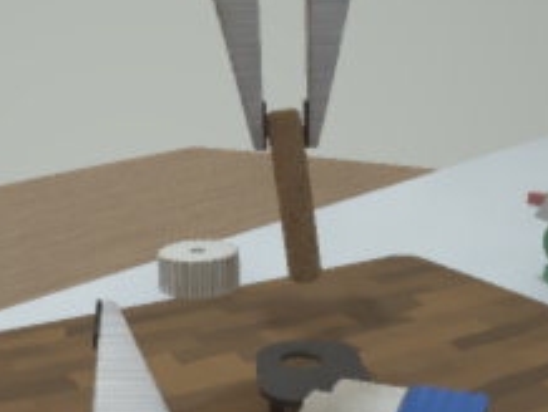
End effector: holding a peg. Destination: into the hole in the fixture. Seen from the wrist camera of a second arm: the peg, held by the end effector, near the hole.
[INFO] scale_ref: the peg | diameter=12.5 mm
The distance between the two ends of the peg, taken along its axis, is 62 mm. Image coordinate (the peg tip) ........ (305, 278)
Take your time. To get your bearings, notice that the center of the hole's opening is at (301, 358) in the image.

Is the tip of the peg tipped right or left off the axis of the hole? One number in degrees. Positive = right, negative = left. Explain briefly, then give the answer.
Tip at (305, 278)
50 mm back along its center line: (287, 144)
If it were straight, that would be at (303, 143)
The difference has a component of 16.1 px left
At about 2.82 px/mm, that's 16.1 / 2.82 = 5.7 mm
Its rear end leans asin(5.7 / 50) = 7° that way, so its tip points right
So: 7
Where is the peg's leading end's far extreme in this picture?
(305, 274)
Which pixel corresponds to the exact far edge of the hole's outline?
(301, 350)
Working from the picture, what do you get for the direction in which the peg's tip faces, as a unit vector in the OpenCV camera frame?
[0.18, 0.95, 0.27]
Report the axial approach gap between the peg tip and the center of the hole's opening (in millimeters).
30.0 mm
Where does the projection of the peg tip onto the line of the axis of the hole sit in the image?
(301, 282)
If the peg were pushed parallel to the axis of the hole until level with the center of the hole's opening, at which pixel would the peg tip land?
(305, 353)
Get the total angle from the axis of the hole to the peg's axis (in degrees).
7 deg
